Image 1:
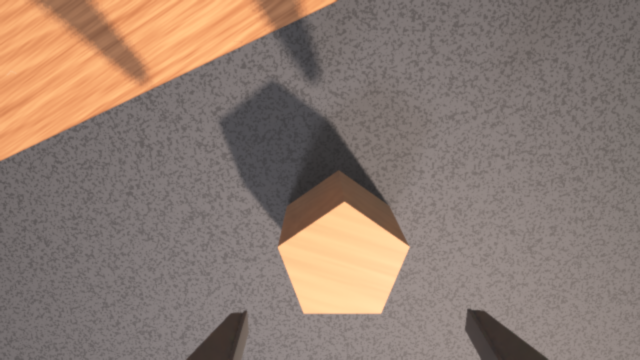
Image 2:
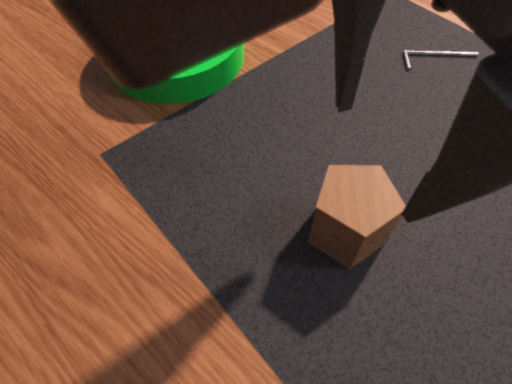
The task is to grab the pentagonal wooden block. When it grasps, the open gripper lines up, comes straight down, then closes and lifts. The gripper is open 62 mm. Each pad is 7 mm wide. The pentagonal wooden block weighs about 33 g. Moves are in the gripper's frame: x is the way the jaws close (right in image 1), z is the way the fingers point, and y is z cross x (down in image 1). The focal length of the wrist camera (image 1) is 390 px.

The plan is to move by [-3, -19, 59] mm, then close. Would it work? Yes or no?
No

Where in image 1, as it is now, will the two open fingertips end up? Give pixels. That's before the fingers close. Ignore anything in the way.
[263, 190] and [412, 189]
